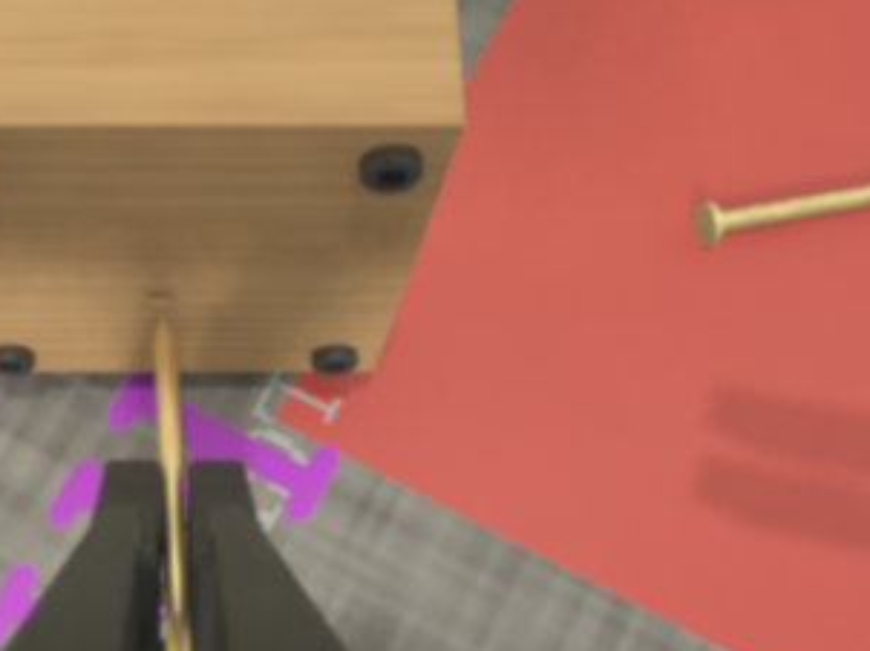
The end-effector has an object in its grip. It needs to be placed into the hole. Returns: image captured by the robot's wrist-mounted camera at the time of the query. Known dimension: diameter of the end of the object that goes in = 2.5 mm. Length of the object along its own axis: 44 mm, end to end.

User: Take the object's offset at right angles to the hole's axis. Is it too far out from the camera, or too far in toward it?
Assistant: Too far out from the camera, 3.1 mm.

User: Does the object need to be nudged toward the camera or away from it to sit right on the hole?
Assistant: Toward it

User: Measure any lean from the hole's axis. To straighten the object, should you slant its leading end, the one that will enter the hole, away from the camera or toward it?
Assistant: away

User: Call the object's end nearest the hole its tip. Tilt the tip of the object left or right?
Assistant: Right

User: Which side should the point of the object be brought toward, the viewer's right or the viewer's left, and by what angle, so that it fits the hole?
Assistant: The viewer's right, 3°
